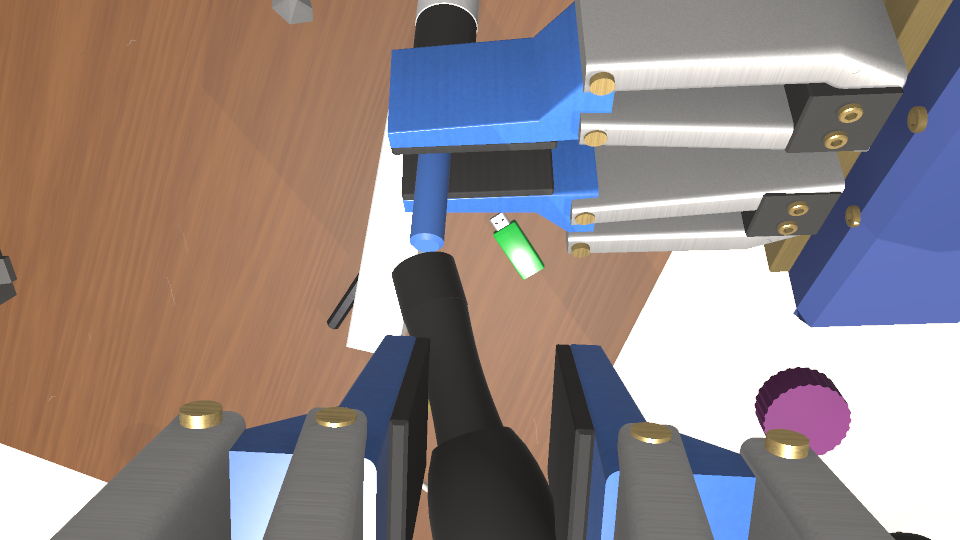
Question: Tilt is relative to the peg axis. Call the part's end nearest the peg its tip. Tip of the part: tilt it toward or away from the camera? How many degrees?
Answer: Away, 2°
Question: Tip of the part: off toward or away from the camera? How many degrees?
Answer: Toward, 2°
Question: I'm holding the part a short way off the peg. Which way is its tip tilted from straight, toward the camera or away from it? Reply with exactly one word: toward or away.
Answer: toward
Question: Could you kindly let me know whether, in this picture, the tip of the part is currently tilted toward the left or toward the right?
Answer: The tip is tilted toward the left.
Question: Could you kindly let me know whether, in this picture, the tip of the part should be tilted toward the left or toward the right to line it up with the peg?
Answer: The tip should be tilted toward the right.
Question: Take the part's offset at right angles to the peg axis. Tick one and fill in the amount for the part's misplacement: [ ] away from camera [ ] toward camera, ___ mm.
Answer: Toward camera, 19.1 mm
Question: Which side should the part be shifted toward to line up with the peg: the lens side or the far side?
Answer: the far side
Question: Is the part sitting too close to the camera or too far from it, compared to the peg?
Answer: Too close
